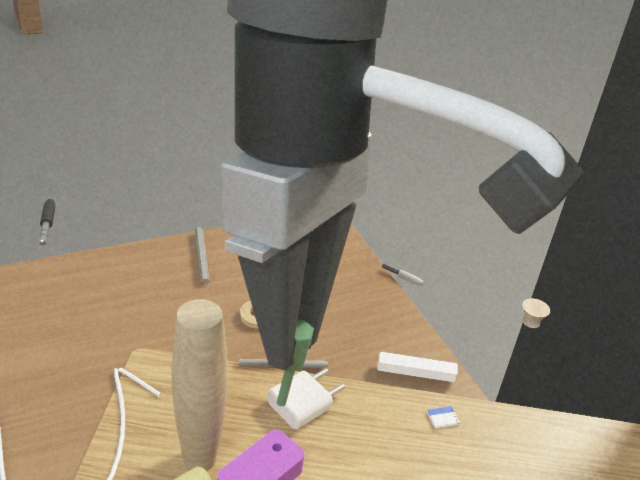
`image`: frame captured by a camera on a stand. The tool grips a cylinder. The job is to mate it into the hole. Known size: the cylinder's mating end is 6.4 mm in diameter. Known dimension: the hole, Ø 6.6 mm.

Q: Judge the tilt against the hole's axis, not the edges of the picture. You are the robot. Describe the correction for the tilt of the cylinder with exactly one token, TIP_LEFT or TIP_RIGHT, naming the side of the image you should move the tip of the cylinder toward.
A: TIP_RIGHT
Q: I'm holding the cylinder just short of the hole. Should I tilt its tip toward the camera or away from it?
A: Toward the camera.
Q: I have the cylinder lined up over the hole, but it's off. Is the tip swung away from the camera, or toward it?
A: Away from the camera.
